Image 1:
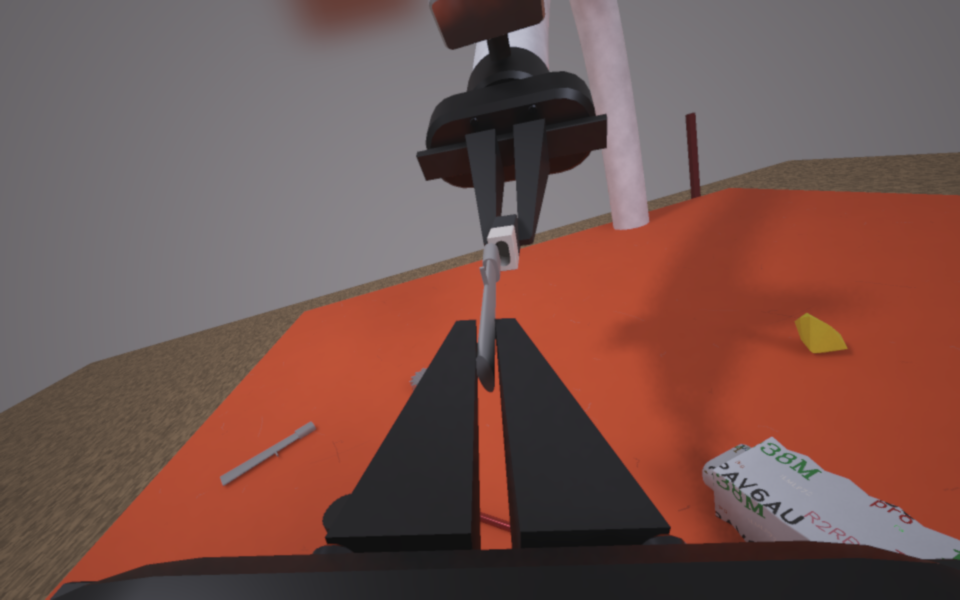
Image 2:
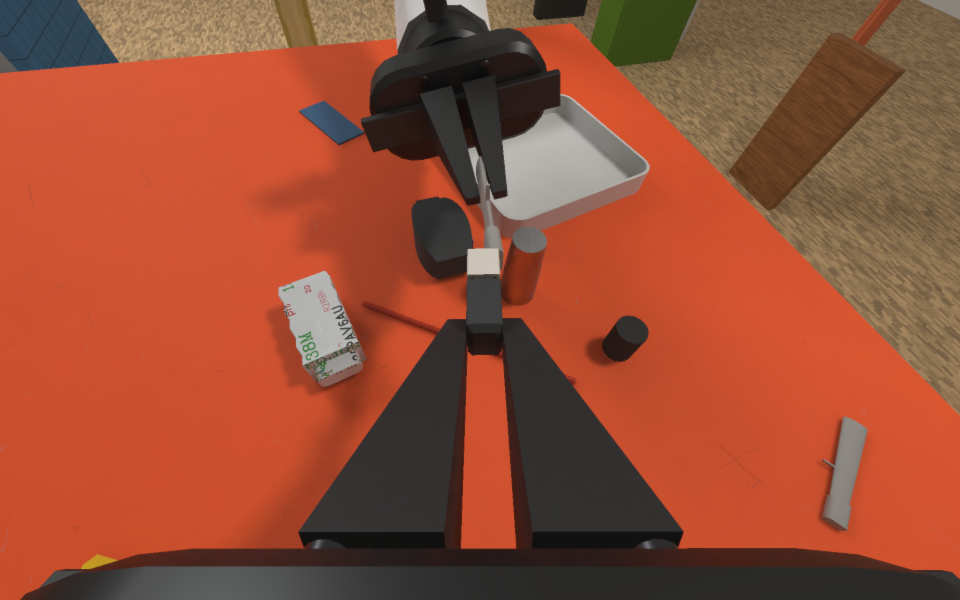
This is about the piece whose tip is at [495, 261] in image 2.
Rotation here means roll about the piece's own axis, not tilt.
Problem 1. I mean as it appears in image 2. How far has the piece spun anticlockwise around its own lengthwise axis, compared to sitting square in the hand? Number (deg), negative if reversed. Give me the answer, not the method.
-11
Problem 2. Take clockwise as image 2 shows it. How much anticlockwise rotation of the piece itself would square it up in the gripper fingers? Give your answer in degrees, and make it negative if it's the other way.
11
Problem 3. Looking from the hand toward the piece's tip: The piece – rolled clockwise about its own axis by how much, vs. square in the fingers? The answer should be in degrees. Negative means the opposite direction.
-11
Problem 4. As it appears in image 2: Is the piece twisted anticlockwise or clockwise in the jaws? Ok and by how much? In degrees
Clockwise, 11 deg
